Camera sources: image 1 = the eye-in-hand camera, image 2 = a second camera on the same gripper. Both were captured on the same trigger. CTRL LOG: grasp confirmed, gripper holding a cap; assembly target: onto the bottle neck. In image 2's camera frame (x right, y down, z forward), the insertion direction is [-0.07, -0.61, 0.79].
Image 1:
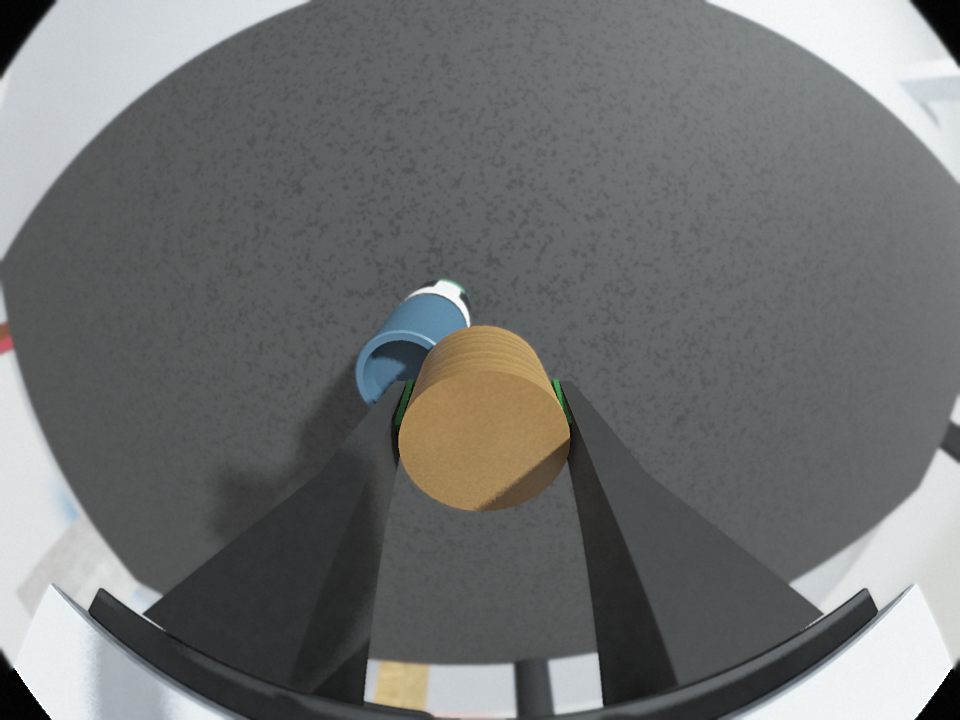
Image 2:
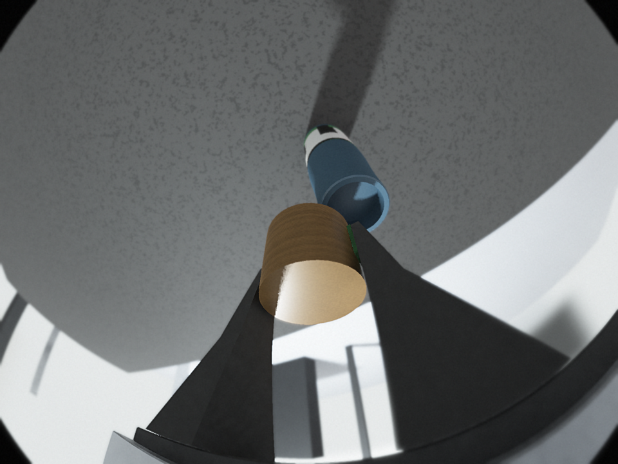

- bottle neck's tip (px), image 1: (403, 380)
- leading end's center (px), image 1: (481, 386)
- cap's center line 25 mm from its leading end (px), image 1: (484, 437)
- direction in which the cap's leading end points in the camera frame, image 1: [-0.02, -0.37, 0.93]
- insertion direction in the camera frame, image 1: [-0.01, -0.36, 0.93]
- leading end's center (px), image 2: (308, 238)
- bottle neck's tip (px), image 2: (356, 209)
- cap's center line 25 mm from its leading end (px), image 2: (312, 286)
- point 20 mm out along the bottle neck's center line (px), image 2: (369, 240)
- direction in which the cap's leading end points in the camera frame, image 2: [-0.05, -0.61, 0.79]
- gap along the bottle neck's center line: 3.5 mm
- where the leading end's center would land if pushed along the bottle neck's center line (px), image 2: (308, 233)
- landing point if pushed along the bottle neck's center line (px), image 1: (481, 380)
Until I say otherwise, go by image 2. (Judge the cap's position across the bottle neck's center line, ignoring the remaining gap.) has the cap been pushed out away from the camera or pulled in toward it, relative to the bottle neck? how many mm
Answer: pushed out away from the camera, 5.8 mm
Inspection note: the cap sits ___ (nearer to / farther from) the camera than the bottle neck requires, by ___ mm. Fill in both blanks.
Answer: Farther from, 5.8 mm
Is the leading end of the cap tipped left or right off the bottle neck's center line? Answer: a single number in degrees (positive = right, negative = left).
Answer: 1
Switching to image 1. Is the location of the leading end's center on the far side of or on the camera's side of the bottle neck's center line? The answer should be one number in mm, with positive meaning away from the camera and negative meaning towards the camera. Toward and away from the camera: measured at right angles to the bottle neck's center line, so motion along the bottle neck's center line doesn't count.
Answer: -6.2
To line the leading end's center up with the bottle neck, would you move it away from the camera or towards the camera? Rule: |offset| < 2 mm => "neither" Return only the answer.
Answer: away
